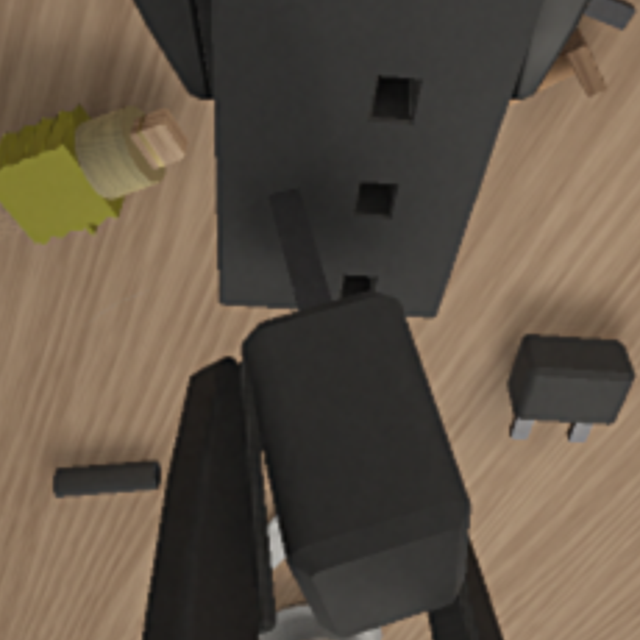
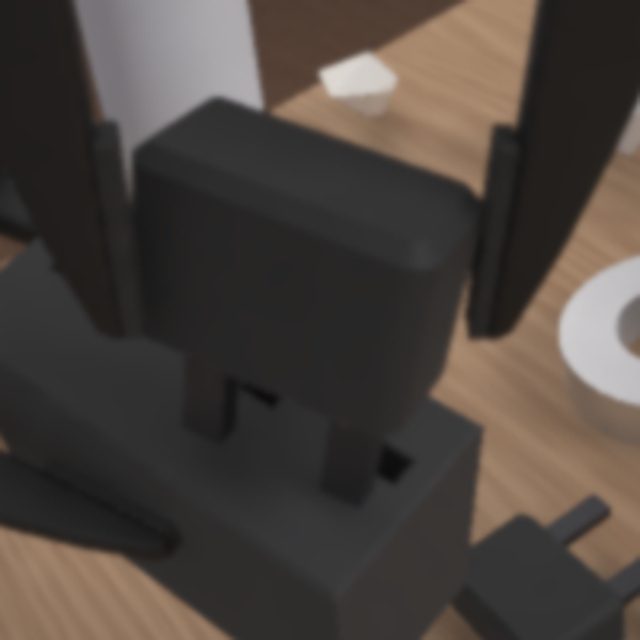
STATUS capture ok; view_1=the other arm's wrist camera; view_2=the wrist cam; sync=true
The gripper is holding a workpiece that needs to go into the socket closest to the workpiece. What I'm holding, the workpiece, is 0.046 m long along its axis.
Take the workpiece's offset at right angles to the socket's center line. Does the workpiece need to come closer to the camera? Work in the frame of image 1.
No.
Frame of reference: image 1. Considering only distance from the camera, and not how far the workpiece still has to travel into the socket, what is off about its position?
It is too close to the camera
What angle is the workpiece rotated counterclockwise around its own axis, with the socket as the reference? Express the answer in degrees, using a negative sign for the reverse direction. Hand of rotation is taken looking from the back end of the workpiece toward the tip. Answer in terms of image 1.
11
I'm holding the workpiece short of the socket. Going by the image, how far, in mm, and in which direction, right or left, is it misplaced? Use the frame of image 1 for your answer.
9.6 mm, left
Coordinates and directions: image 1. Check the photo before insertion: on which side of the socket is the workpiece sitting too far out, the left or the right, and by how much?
The left, 9.6 mm
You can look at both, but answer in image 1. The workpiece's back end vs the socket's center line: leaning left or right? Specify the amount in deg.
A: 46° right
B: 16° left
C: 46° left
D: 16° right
D
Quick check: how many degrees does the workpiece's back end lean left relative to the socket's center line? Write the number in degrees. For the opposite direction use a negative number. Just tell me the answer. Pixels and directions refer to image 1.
-16
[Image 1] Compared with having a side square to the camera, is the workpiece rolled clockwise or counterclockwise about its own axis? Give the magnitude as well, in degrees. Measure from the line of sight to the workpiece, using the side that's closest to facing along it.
1° clockwise
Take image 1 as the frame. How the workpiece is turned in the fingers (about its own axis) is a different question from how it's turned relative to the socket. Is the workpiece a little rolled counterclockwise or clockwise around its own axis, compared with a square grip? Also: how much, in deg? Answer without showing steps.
28° clockwise
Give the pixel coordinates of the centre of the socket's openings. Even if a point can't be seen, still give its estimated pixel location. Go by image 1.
(365, 248)
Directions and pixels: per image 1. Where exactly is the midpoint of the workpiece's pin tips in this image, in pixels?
(296, 248)
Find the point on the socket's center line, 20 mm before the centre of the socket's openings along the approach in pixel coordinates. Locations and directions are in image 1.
(364, 378)
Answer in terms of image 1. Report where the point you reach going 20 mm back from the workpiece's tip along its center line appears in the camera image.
(332, 377)
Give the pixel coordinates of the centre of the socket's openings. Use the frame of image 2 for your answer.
(322, 422)
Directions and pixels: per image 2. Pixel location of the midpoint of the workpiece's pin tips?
(275, 461)
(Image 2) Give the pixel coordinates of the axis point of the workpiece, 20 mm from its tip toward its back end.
(288, 349)
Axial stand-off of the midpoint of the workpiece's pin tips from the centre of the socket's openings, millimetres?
1.2 mm
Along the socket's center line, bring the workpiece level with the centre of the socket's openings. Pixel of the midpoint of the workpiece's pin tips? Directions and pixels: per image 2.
(276, 466)
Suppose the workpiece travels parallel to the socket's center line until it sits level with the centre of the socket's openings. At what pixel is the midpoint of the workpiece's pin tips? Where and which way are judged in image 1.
(297, 241)
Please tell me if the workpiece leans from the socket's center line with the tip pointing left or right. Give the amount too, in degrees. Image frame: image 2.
11° left
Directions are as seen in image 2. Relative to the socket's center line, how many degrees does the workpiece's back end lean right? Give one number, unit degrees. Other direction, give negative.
11
